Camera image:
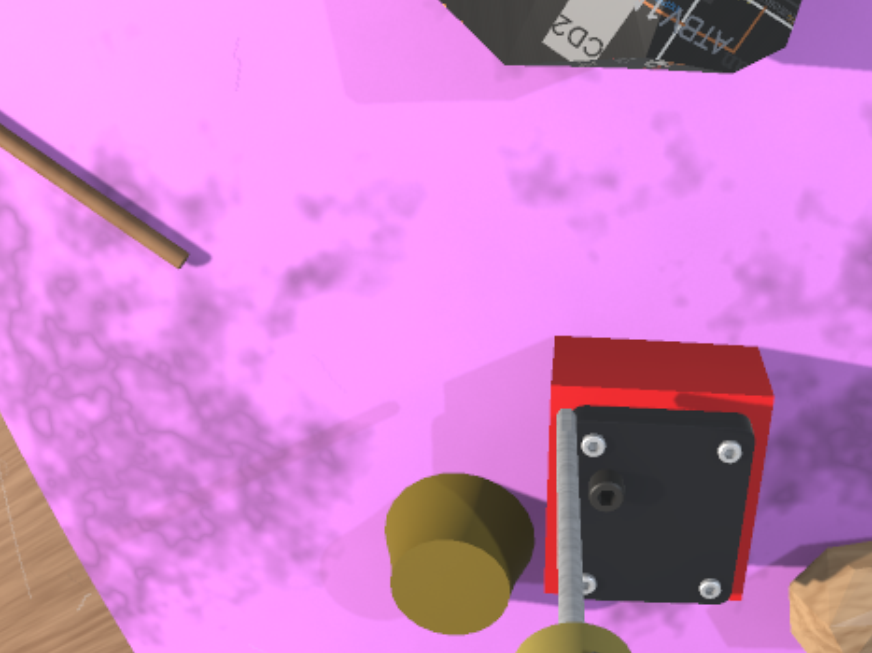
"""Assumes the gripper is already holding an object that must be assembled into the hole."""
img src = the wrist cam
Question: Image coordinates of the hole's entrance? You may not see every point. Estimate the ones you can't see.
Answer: (606, 498)
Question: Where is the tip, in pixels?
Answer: (565, 415)
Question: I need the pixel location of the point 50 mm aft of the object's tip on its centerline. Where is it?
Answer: (569, 560)
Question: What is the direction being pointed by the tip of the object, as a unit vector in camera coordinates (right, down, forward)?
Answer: [-0.05, -0.54, 0.84]
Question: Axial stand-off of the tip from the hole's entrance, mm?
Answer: 2 mm
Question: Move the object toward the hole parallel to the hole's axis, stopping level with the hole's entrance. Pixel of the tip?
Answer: (566, 411)
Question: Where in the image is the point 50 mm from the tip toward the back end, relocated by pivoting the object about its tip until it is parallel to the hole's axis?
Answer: (558, 560)
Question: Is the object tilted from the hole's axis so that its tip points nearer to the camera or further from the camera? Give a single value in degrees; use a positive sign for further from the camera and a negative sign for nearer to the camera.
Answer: 0
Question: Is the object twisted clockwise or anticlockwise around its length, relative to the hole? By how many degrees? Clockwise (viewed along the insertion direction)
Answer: Unclear from this view: probably between 23° clockwise and 6° anticlockwise. I'd look again from closer, or from another side.
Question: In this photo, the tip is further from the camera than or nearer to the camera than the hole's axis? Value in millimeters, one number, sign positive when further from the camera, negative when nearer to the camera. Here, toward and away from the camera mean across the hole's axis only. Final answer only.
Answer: -21
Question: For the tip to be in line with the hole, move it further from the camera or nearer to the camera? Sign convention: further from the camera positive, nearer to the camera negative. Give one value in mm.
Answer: 21
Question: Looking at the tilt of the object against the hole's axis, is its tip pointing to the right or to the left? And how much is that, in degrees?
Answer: Left, 2°
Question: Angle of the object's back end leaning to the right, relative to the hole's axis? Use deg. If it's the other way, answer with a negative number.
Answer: 2
